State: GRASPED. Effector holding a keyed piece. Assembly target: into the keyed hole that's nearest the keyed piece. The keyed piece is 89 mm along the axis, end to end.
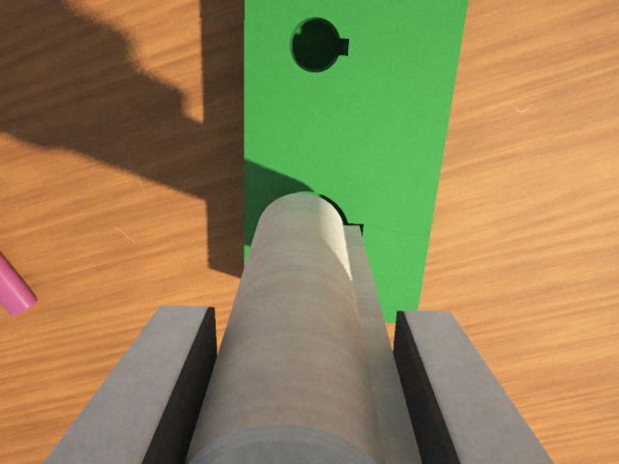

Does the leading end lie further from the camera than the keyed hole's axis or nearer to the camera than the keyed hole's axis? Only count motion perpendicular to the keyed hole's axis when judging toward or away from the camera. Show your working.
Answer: Leading end at (300, 233), keyed hole at (305, 233)
Gap along the axis ≈ 7.4 mm
Pushed straight in, it lands at (301, 224)
Its miss has a component of 9.0 px nearer to the camera
Scale that way ≈ 2.96 px/mm
Offset = 9.0 / 2.96 = 3.0 mm
So: Nearer

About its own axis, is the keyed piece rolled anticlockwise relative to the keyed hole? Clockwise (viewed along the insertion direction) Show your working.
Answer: Across its leading end, its midline runs from (254, 232) to (347, 234)
Matched to the keyed hole, that would run from (254, 231) to (347, 236)
So it's rolled about 2° anticlockwise
So: Yes

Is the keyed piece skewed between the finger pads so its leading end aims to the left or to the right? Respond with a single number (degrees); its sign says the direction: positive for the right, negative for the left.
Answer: 0

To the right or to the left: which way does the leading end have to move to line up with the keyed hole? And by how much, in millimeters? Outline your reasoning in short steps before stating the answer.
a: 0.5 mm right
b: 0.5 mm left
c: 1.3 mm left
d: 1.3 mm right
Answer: Leading end at (300, 233), keyed hole at (305, 233)
Gap along the axis ≈ 7.4 mm
Pushed straight in, it lands at (301, 224)
Its miss has a component of 4.3 px to the left
Scale that way ≈ 3.19 px/mm
Offset = 4.3 / 3.19 = 1.3 mm
So: d

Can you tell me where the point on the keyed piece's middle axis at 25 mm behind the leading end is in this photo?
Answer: (298, 271)

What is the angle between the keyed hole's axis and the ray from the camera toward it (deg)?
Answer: 22

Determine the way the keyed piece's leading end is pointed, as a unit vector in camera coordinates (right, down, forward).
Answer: [0.01, -0.37, 0.93]
